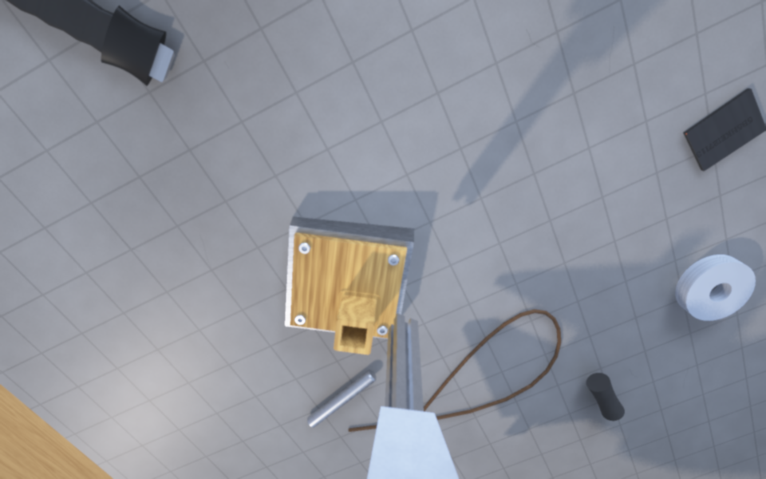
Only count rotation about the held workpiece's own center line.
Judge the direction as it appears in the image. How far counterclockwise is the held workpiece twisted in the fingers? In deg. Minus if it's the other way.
-15.7
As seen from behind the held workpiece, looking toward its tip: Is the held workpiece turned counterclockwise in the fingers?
No
